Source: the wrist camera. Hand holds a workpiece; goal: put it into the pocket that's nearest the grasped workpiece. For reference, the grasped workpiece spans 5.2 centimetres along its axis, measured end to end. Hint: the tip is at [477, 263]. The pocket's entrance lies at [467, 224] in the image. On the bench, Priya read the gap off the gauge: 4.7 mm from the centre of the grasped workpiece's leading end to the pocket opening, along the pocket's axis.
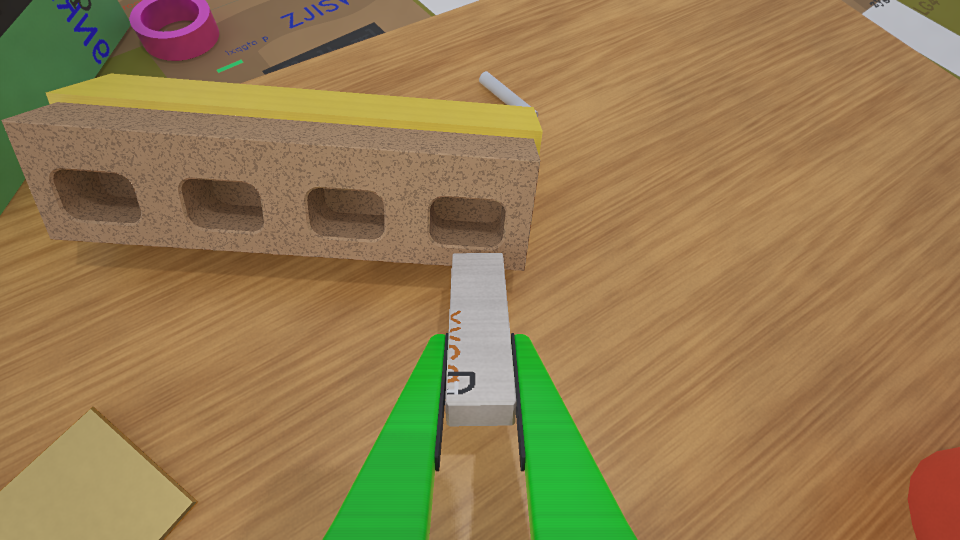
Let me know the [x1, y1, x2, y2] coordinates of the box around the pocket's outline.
[429, 196, 507, 249]

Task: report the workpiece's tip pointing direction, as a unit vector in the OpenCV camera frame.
[-0.02, -0.60, 0.80]

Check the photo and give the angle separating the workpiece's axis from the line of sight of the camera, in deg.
36°

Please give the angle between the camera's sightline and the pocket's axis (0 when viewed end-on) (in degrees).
26°

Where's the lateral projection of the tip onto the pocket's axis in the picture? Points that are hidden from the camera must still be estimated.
[466, 231]

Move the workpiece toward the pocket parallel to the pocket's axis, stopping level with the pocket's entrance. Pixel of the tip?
[477, 255]

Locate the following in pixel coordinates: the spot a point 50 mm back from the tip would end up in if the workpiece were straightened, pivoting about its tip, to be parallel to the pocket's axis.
[476, 390]

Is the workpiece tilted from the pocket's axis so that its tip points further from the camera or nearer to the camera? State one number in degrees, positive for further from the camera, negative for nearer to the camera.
-5

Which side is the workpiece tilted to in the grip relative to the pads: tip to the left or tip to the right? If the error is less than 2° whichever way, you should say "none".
none

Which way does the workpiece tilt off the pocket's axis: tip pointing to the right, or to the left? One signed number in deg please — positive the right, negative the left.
-1

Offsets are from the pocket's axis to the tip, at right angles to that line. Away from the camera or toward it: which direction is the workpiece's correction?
Toward the camera.

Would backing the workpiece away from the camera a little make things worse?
Yes

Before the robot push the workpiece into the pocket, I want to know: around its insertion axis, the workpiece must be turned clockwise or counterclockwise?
Clockwise

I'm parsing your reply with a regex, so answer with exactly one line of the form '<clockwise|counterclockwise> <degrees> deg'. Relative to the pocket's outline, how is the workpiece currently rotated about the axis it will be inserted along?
counterclockwise 4 deg
